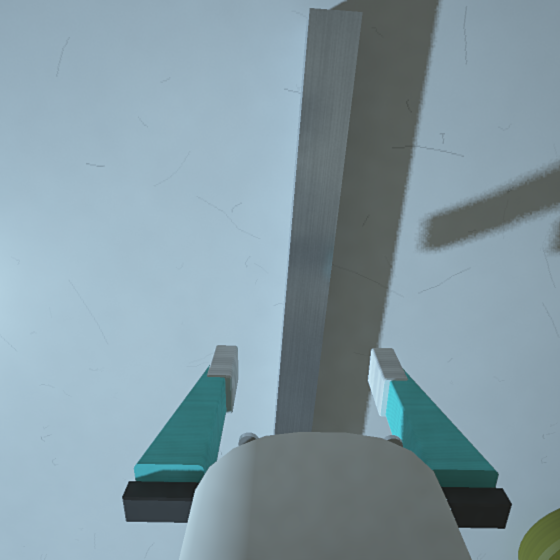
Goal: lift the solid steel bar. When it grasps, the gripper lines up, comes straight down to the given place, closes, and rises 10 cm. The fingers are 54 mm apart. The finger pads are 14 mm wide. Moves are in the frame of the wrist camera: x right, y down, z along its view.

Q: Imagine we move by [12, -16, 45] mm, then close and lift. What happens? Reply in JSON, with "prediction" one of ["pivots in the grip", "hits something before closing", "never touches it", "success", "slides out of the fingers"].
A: {"prediction": "success"}

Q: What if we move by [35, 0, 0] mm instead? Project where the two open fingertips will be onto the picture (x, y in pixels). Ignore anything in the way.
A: [323, 362] and [454, 365]

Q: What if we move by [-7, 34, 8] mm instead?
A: [224, 438] and [350, 440]
